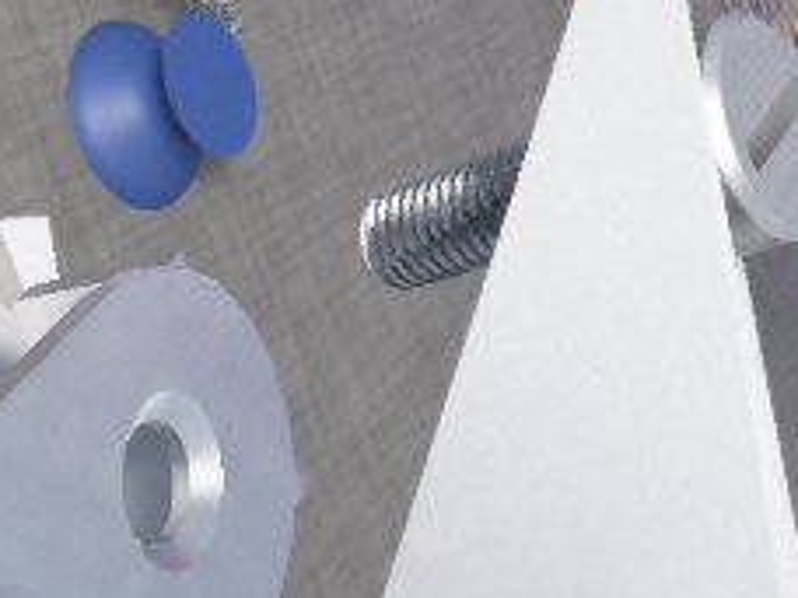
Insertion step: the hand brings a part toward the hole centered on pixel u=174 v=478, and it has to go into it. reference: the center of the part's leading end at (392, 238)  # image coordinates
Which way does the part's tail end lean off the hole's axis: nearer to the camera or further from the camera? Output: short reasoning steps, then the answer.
If it were straight, the part would be seen about 62° from end-on
It's seen about 49° from end-on
Its tail end leans 62 - 49 = 13° nearer to the camera, so its tip points further from the camera
Answer: nearer

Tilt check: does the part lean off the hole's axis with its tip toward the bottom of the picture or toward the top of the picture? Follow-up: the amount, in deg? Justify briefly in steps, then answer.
Tip at (392, 238)
30 mm back along its center line: (719, 138)
If it were straight, that would be at (766, 157)
The difference has a component of 21.4 px toward the top of the picture
At about 15.06 px/mm, that's 21.4 / 15.06 = 1.4 mm
Its tail end leans asin(1.4 / 30) = 3° that way, so its tip points toward the bottom of the picture
Answer: down, 3°
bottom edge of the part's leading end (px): (401, 290)
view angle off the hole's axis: 55°
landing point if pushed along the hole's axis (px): (150, 290)
